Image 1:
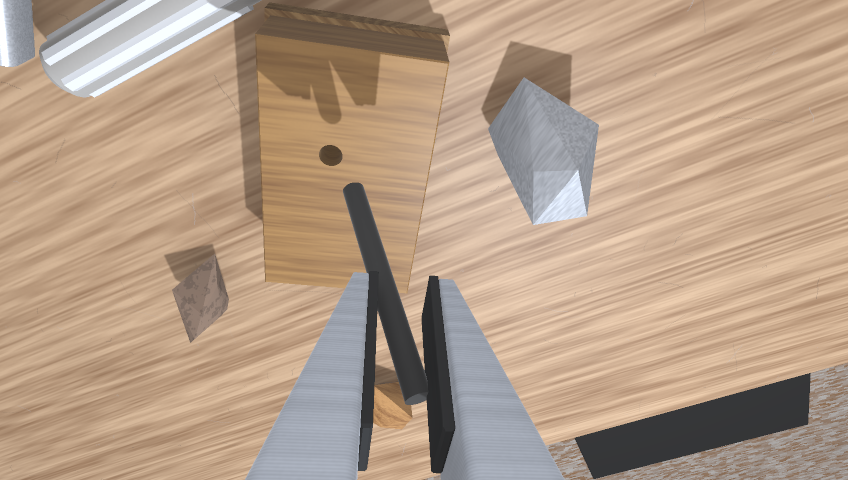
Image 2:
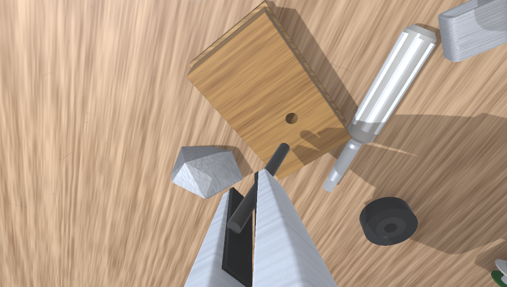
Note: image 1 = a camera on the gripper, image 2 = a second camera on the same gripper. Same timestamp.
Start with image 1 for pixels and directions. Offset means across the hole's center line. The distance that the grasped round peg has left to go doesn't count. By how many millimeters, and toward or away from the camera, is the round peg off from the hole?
2.4 mm toward the camera.

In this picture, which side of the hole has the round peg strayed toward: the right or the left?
It has strayed toward the right.

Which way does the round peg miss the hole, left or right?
right

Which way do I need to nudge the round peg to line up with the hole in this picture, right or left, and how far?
Left, 7.9 mm

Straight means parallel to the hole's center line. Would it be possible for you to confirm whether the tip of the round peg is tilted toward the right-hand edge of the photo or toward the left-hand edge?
It is tilted toward the left-hand edge.

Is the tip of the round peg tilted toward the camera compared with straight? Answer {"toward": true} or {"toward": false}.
{"toward": true}

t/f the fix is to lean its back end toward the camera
true

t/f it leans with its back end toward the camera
false
